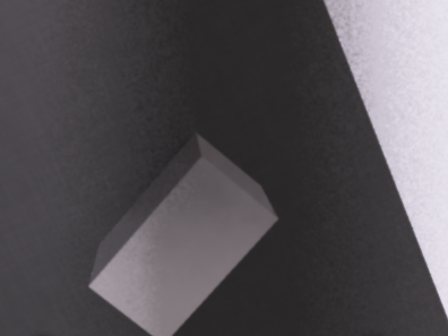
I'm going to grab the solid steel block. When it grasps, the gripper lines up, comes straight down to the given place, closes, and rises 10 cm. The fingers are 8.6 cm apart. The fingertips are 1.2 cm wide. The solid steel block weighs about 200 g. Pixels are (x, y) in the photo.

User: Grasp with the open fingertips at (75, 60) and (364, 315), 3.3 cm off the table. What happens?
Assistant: The fingers miss it, and close on air.
